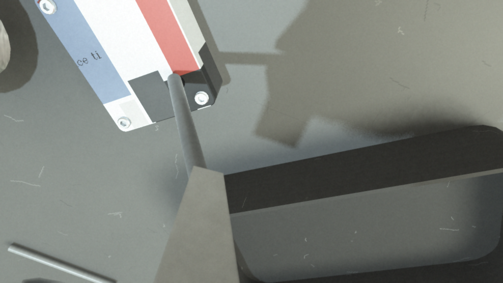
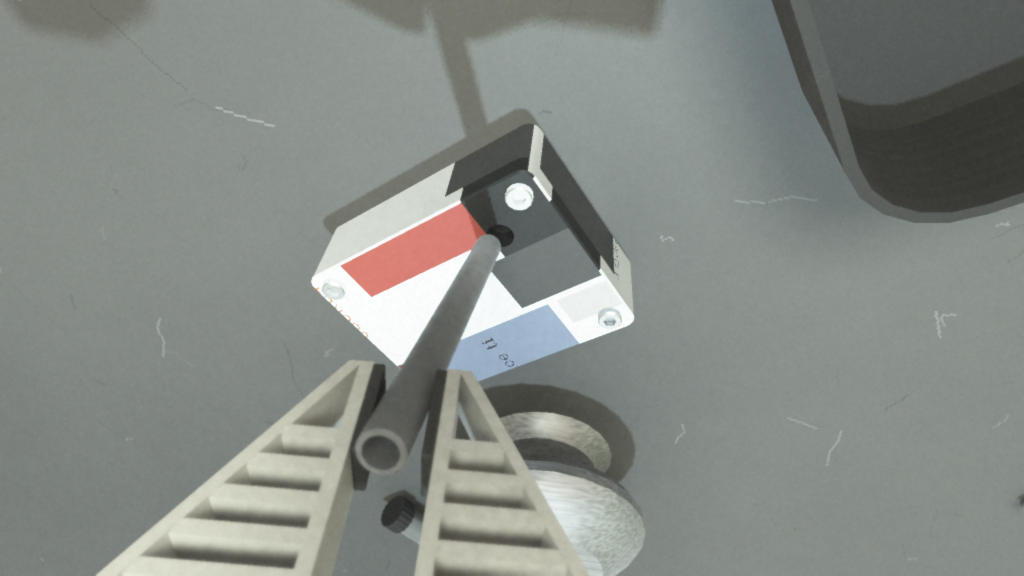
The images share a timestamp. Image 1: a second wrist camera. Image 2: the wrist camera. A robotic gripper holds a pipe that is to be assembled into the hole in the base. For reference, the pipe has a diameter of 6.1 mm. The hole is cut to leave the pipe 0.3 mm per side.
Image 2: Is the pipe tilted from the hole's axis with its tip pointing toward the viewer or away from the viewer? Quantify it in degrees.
21.9 degrees away

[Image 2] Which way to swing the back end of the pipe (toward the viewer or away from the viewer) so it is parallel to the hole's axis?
Away

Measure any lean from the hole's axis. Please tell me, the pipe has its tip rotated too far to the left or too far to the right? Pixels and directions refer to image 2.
Too far to the right.

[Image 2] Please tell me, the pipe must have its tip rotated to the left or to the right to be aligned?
To the left.

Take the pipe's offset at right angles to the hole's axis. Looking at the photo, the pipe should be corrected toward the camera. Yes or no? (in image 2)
Yes

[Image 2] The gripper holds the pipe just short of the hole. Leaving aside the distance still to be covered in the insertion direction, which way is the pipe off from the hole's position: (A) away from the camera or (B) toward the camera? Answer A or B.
A
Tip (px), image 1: (174, 79)
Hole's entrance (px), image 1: (177, 82)
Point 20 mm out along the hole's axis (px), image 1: (164, 102)
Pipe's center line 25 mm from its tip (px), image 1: (181, 108)
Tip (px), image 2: (488, 246)
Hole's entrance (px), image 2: (500, 236)
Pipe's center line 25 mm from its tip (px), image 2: (471, 279)
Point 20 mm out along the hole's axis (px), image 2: (490, 291)
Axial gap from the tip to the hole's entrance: 3 mm
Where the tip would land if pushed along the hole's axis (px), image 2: (489, 238)
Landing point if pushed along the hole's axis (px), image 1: (176, 76)

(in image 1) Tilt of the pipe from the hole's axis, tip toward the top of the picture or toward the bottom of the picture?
Up
